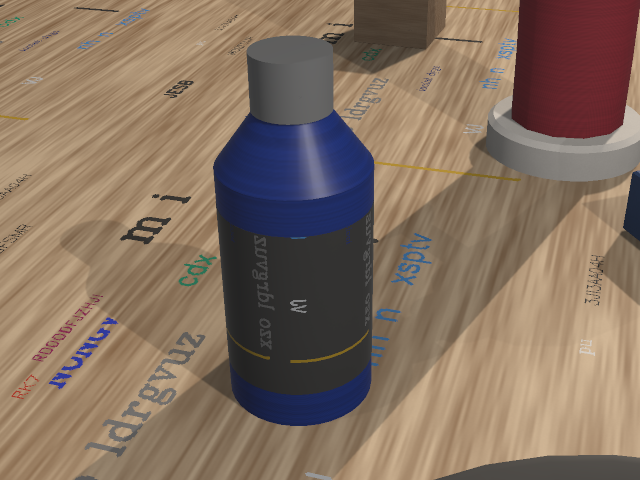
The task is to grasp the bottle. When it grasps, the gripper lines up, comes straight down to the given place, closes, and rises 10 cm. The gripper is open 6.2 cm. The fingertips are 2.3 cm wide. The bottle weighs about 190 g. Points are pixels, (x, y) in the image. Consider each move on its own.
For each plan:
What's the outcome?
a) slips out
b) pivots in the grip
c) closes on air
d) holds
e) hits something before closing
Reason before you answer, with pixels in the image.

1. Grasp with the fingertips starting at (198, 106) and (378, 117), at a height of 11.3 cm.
Way in: clear.
The fingers overlap it by 2.2 cm from their tips.
Width at the pads: 2.8 cm
Once gripped, the pads press on it head-on.
Weight: about 190 g
Center of mass: (297, 257), 0.1 cm horizontally from the middle of where it's gripped
The pads can hold that.
Answer: d

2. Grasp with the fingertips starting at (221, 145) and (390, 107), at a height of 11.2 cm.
Way in: clear.
The fingers overlap it by 2.3 cm from their tips.
Width at the pads: 2.8 cm
Once gripped, the pads press on it about 20° from head-on.
Weight: about 190 g
Center of mass: (297, 257), 0.7 cm horizontally from the middle of where it's gripped
The pads can hold that.
Answer: d

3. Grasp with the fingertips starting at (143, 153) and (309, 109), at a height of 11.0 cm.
Way in: a finger hits the bottle at (304, 36).
Answer: e
